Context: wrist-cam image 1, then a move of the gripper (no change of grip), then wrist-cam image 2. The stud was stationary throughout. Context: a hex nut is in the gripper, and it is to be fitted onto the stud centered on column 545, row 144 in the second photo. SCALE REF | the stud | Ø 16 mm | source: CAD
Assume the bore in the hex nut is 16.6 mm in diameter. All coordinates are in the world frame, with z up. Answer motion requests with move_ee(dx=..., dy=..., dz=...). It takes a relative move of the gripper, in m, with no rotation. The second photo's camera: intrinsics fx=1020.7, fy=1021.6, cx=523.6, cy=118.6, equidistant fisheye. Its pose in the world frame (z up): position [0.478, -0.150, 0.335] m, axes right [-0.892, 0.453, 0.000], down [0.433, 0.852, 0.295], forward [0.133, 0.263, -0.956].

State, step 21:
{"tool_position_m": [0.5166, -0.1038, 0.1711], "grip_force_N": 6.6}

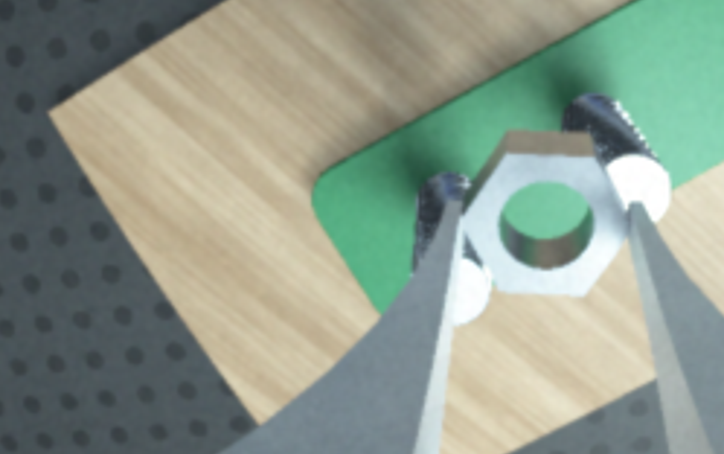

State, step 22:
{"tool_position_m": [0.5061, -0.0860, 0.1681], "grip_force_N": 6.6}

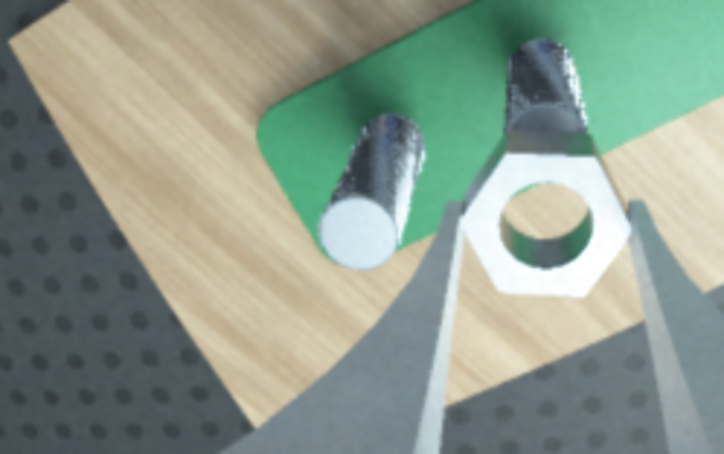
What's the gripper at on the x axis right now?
0.5061 m
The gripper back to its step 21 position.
move_ee(dx=0.0105, dy=-0.0178, dz=0.0030)
